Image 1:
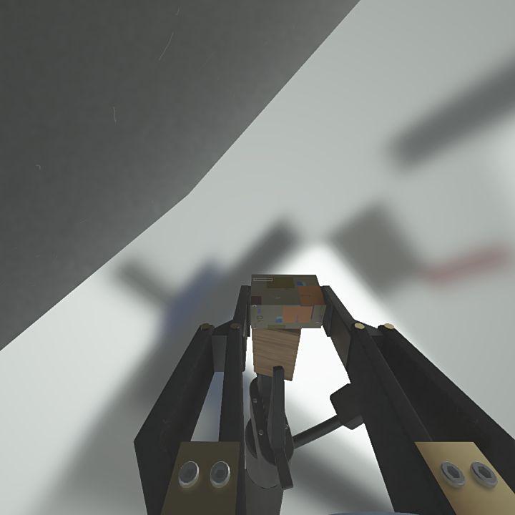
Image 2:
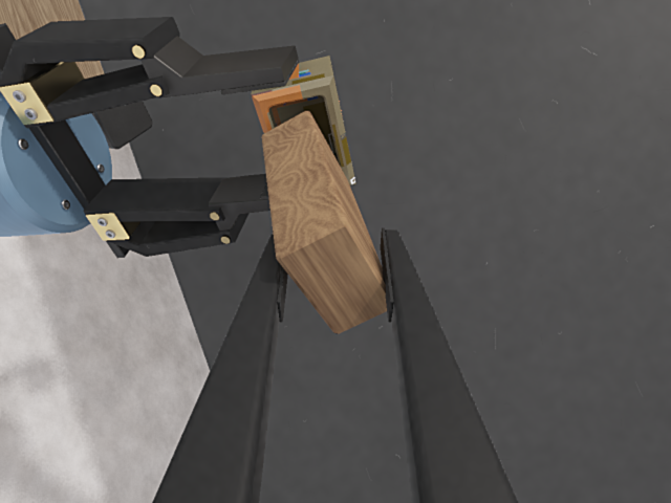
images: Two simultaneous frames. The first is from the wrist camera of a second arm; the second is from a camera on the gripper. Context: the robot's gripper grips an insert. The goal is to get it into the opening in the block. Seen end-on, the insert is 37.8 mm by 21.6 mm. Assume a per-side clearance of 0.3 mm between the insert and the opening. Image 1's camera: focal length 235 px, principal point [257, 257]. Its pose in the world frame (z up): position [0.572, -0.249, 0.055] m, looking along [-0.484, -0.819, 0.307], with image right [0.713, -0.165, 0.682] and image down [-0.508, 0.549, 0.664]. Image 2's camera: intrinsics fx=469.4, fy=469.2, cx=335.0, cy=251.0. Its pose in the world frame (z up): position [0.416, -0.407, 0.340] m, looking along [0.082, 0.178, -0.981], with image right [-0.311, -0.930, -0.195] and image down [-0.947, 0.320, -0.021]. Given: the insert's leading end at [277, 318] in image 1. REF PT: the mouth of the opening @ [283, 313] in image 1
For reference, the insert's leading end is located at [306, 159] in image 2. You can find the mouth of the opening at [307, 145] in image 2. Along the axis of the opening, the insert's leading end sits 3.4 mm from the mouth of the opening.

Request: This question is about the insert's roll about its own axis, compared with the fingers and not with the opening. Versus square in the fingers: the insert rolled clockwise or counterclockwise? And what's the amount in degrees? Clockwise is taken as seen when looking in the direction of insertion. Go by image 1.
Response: 26° counterclockwise

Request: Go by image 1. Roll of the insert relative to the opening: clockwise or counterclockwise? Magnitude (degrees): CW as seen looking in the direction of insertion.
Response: 14° counterclockwise

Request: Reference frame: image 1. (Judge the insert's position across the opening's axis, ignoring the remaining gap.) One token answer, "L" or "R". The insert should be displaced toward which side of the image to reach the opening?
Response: R

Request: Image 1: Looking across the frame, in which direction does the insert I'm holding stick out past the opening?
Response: To the left.

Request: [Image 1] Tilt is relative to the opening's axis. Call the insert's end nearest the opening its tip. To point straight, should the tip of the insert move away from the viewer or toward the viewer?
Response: away

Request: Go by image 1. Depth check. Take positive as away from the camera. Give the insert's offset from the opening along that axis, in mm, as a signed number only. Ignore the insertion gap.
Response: -2
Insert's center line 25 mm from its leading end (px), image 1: [276, 336]
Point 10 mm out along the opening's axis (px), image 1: [282, 322]
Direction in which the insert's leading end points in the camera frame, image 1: [-0.02, -0.77, -0.64]
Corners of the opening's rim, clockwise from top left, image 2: [267, 108], [323, 95], [342, 179], [293, 189]
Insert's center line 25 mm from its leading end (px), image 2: [315, 190]
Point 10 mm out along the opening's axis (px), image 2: [307, 157]
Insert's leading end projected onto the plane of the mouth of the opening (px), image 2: [306, 155]
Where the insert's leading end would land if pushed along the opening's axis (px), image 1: [277, 315]
